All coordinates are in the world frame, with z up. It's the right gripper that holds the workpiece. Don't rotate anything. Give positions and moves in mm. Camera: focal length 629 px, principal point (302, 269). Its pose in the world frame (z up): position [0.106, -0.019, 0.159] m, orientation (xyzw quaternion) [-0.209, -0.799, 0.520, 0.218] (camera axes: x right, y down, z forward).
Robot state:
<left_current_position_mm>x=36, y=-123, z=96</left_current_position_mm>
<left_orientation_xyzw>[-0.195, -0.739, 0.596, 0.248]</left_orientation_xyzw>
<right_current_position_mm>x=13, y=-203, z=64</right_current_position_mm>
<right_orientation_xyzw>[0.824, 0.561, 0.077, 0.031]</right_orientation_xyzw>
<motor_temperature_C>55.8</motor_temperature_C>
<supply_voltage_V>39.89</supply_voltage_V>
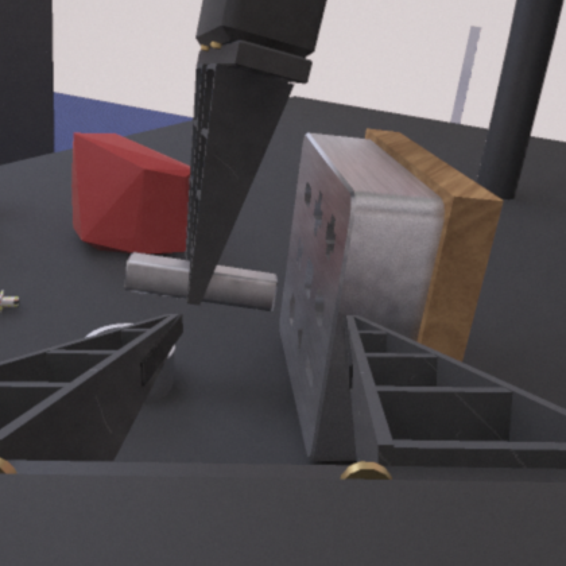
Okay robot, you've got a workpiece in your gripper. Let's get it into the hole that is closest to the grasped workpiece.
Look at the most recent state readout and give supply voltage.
39.89 V
